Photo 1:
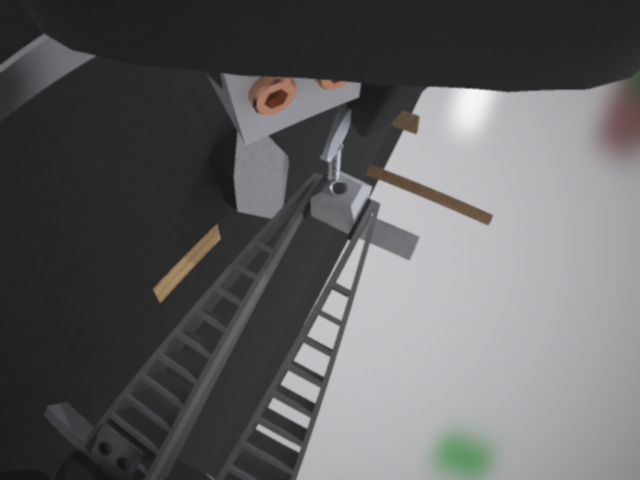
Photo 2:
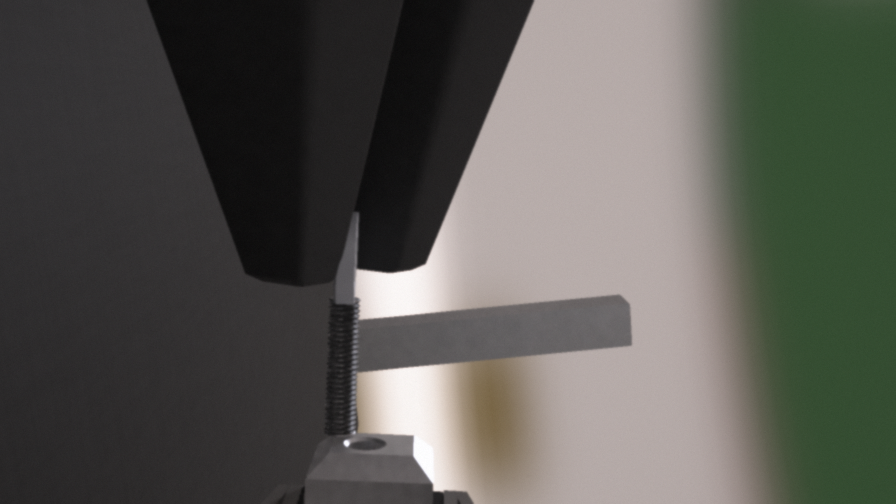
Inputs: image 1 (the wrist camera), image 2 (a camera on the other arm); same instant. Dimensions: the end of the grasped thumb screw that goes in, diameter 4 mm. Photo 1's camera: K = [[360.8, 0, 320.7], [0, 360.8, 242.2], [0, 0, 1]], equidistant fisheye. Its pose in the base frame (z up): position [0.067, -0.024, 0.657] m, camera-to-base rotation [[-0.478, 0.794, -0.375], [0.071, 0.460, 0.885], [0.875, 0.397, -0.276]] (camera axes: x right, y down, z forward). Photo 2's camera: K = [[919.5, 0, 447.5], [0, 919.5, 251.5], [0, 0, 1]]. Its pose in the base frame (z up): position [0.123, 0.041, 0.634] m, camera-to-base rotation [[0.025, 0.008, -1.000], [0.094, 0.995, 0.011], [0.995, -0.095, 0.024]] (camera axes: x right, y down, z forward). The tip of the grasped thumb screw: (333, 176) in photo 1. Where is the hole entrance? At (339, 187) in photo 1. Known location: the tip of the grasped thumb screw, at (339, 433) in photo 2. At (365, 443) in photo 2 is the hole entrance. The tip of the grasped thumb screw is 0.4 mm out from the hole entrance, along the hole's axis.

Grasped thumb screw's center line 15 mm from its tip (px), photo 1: (334, 149)
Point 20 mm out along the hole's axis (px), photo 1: (343, 151)
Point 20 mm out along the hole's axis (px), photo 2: (371, 281)
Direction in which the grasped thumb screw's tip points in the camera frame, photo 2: [-0.05, 0.99, 0.10]
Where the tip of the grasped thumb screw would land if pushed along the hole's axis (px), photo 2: (339, 436)
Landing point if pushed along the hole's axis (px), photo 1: (333, 176)
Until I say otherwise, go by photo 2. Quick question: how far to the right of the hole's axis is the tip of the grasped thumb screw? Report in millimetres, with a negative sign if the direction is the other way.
-3.2
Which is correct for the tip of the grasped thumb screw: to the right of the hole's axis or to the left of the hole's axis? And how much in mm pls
3.2 mm left
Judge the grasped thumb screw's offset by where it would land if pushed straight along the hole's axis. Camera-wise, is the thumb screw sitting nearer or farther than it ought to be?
farther
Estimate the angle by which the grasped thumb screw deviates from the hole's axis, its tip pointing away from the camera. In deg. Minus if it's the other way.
0
